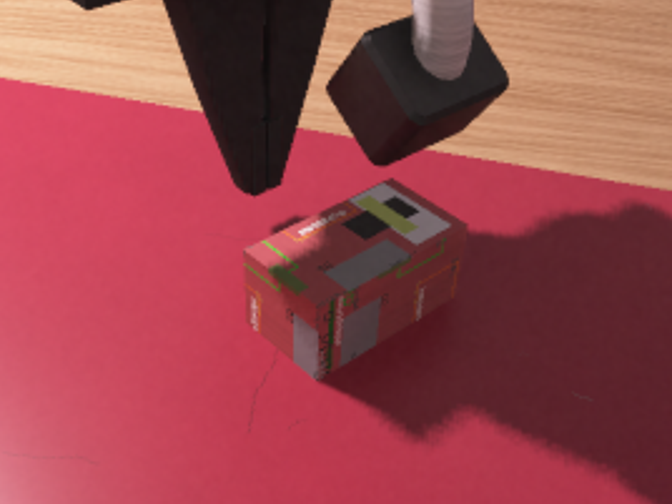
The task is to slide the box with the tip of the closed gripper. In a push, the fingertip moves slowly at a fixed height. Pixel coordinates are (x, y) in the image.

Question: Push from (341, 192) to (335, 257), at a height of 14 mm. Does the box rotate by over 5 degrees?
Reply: No
